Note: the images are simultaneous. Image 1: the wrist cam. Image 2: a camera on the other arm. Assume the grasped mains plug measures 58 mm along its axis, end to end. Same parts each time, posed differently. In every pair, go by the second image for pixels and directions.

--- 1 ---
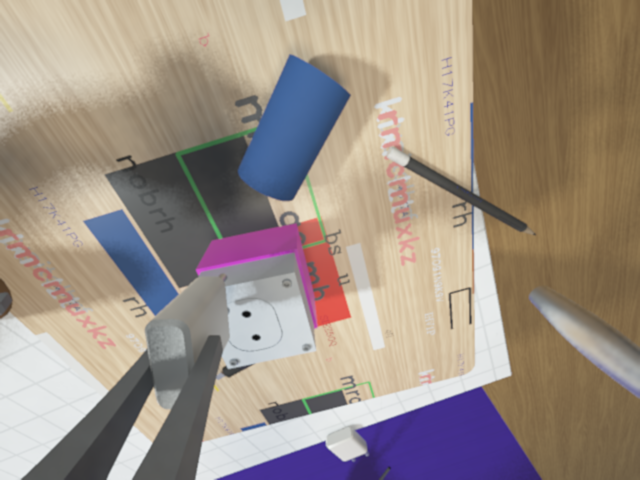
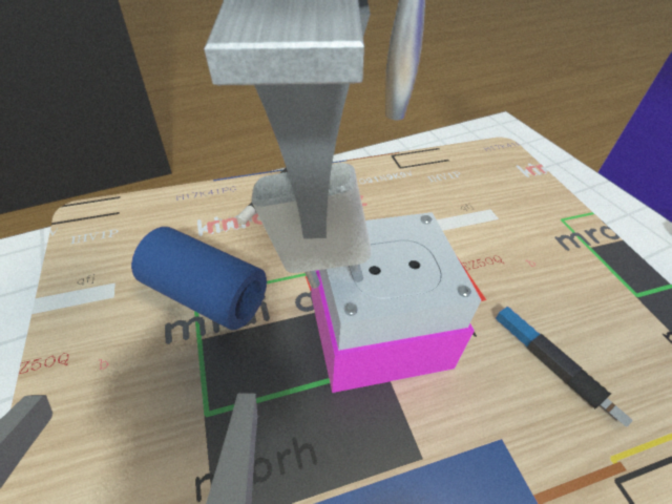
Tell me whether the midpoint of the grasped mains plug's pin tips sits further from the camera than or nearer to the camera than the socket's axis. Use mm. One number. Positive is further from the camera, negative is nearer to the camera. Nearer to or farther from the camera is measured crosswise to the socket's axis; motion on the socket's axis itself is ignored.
-15
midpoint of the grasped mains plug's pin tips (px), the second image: x=336, y=281
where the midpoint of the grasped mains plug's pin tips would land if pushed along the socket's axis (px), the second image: x=336, y=285
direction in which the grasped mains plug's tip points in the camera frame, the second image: [0.20, 0.62, 0.76]
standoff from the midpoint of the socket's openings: 3 mm

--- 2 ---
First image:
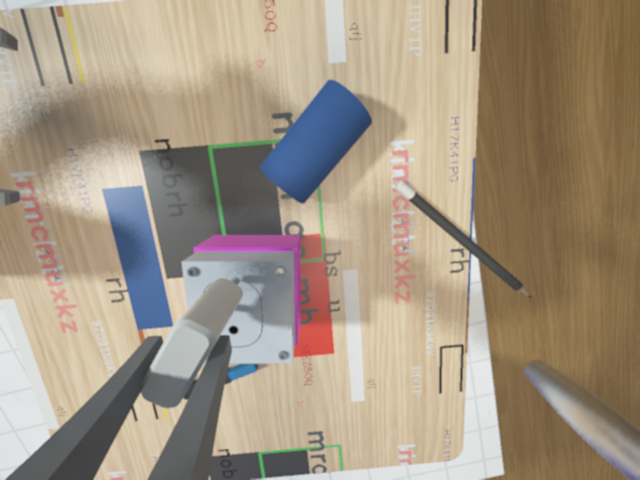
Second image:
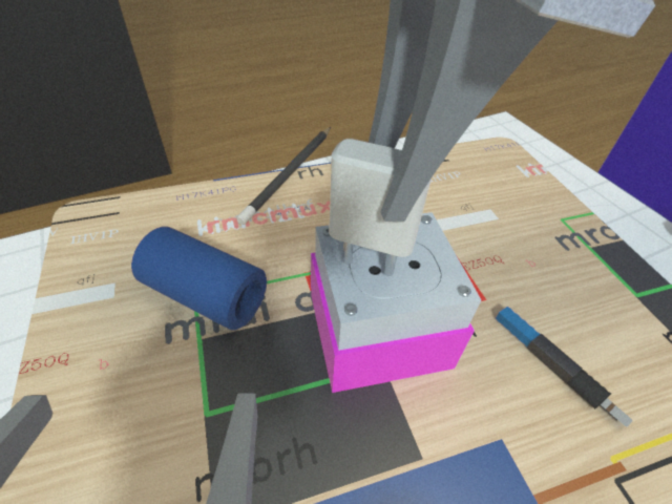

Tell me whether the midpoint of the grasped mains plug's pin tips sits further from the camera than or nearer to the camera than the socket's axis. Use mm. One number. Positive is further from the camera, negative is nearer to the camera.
-6
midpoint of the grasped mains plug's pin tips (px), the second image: x=367, y=267
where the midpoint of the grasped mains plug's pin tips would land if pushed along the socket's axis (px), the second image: x=366, y=272
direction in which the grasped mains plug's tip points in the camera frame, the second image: [-0.04, 0.68, 0.73]
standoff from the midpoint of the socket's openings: 4 mm

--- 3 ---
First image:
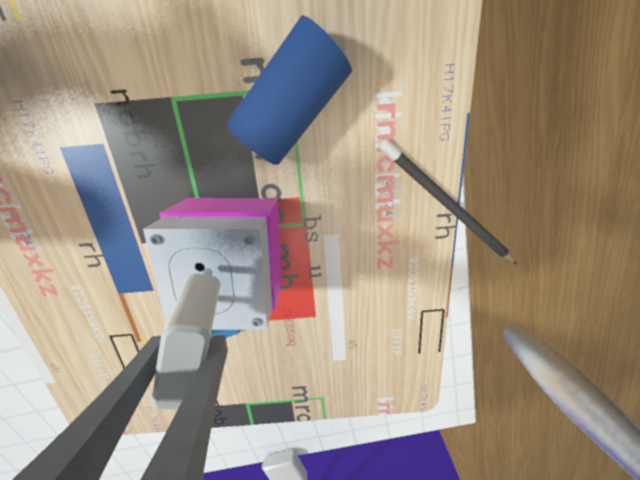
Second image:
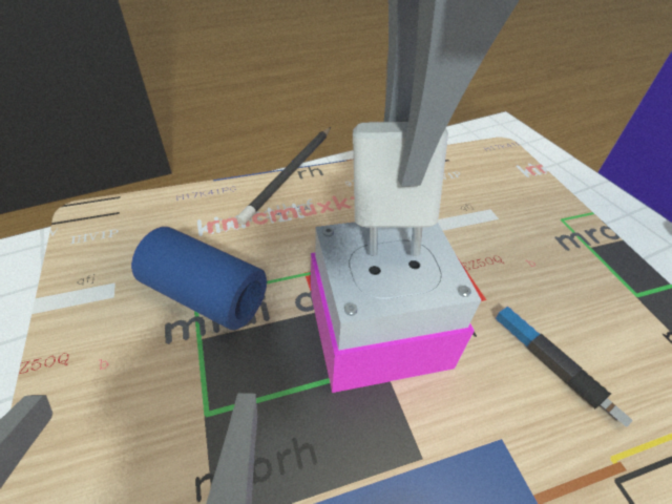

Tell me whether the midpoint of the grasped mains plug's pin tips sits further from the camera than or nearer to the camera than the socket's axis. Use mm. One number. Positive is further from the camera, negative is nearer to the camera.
3
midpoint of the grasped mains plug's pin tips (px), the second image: x=394, y=254
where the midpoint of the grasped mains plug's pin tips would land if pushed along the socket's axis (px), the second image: x=392, y=262
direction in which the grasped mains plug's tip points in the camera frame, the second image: [0.04, 0.81, 0.58]
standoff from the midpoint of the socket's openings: 5 mm

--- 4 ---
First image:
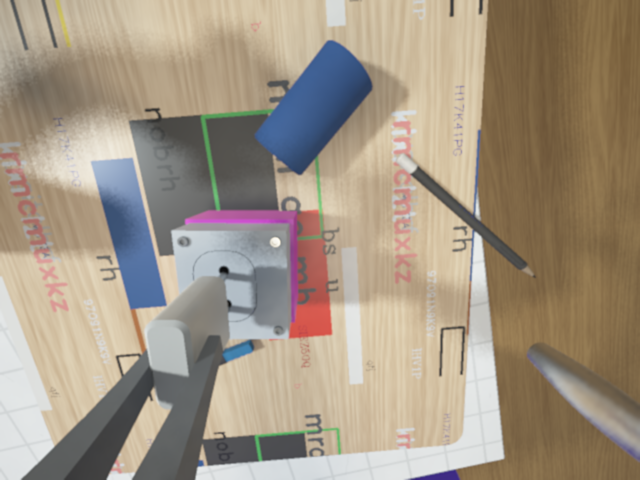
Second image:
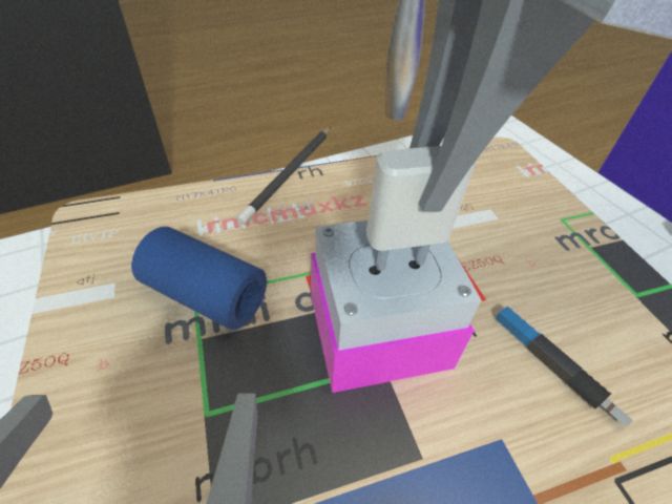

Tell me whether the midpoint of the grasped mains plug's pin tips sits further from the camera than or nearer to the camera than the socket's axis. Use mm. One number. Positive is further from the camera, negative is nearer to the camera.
1
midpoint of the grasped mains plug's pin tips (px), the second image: x=400, y=264
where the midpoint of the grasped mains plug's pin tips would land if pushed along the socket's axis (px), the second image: x=400, y=266
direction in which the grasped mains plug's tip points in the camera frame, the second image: [-0.05, 0.68, 0.73]
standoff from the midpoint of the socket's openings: 1 mm

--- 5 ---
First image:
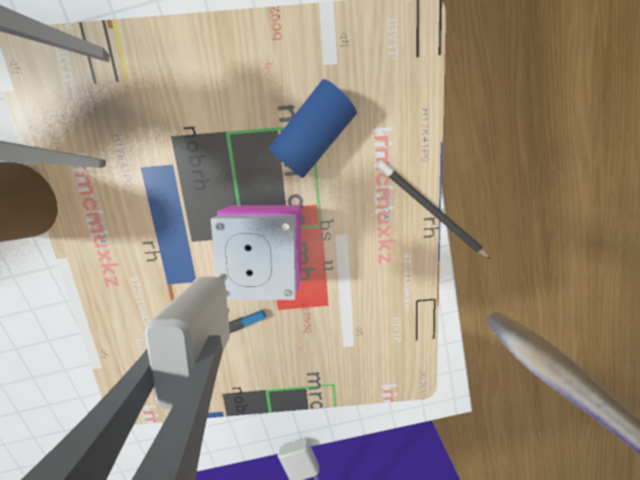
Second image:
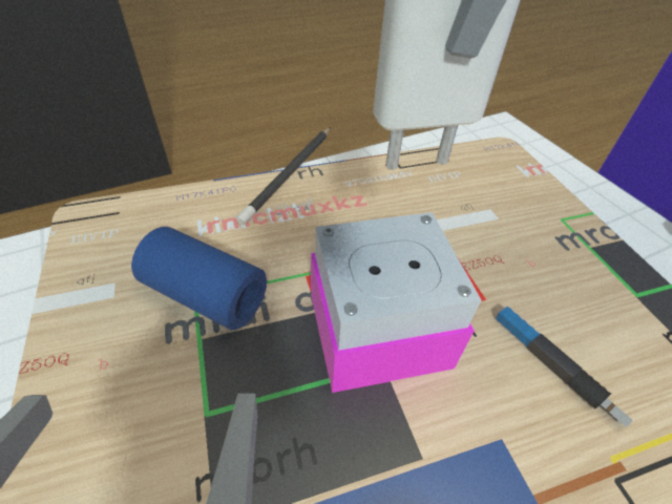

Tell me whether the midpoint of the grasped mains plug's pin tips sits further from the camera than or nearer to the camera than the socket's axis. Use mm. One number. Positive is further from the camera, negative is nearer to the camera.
0
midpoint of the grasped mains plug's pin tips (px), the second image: x=416, y=164
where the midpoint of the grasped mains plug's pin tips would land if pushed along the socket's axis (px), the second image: x=394, y=267
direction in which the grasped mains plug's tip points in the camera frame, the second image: [-0.04, 0.68, 0.73]
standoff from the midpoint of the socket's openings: 56 mm
